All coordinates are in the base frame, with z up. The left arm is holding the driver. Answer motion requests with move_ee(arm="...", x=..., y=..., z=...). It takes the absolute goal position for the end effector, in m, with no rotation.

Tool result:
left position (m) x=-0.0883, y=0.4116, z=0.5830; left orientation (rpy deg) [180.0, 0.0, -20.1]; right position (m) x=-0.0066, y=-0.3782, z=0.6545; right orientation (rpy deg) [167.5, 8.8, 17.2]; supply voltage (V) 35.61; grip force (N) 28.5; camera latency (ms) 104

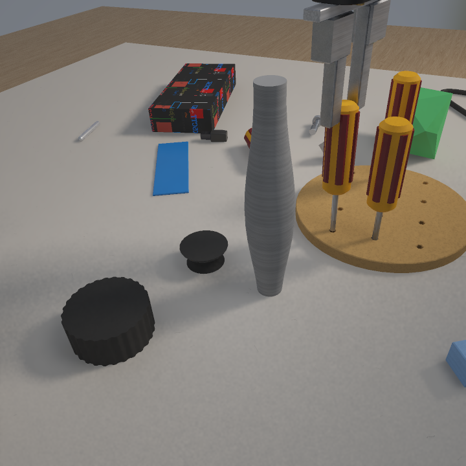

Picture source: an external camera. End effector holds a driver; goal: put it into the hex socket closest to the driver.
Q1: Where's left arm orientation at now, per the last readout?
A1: [180.0, 0.0, -20.1]
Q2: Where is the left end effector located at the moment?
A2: x=-0.0883, y=0.4116, z=0.5830
